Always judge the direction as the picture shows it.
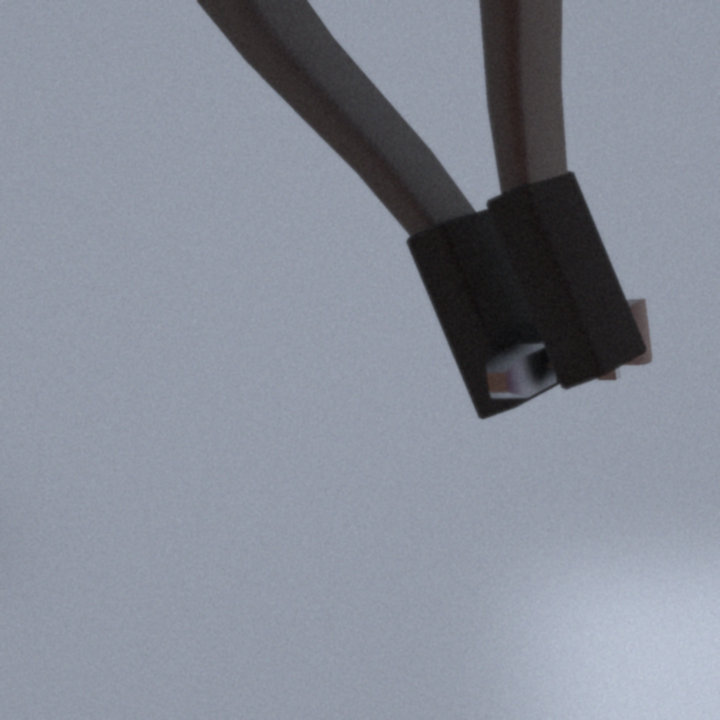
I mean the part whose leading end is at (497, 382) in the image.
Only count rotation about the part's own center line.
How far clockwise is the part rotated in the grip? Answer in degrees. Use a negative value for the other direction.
+16.8
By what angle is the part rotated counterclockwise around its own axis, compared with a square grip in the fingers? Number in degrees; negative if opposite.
-16.8
